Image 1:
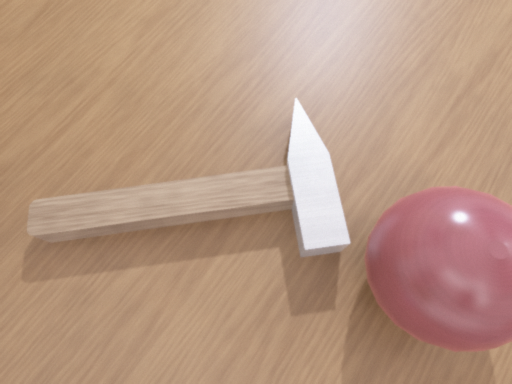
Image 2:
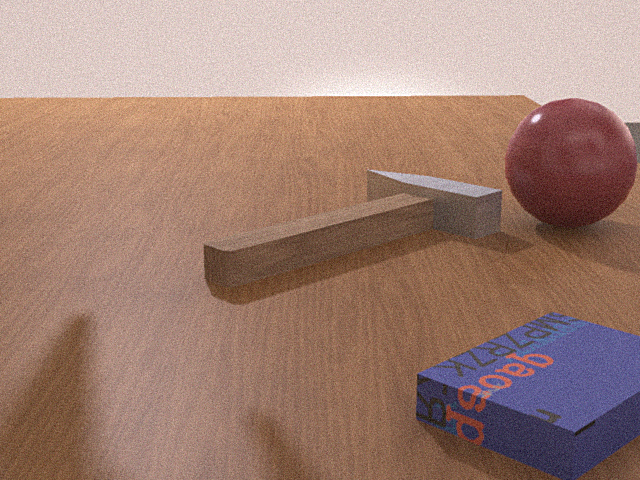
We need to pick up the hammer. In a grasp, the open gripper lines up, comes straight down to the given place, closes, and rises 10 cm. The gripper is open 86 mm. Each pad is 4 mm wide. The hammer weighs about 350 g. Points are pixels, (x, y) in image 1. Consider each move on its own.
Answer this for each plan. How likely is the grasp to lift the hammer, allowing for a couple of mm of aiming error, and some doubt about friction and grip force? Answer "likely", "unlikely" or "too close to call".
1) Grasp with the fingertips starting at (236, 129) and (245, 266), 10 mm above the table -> likely
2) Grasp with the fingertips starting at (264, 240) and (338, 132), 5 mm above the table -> likely
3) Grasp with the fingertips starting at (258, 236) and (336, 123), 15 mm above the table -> too close to call
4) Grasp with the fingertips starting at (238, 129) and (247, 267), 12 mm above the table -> likely
